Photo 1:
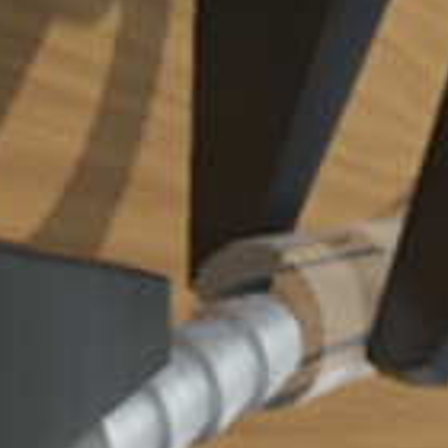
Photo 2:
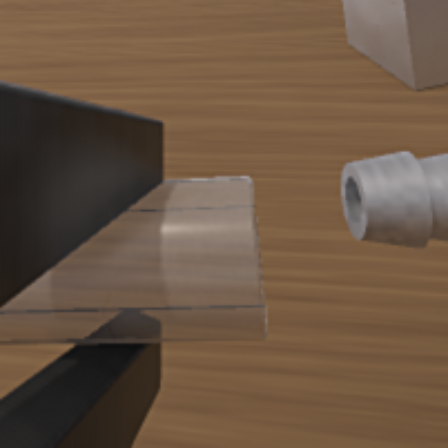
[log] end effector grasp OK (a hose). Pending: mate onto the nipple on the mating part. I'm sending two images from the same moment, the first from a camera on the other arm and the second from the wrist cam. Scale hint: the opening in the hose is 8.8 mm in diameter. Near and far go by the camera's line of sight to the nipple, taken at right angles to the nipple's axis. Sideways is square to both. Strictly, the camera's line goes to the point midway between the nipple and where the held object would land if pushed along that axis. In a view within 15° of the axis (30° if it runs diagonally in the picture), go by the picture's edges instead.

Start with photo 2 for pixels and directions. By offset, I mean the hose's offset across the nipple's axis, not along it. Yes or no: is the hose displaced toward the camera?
No

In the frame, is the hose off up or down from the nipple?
down

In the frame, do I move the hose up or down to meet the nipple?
up

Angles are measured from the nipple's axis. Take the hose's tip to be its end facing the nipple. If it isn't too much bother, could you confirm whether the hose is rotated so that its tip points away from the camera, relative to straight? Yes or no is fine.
No

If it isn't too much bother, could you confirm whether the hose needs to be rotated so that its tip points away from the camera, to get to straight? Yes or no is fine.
Yes

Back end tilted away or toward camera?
away
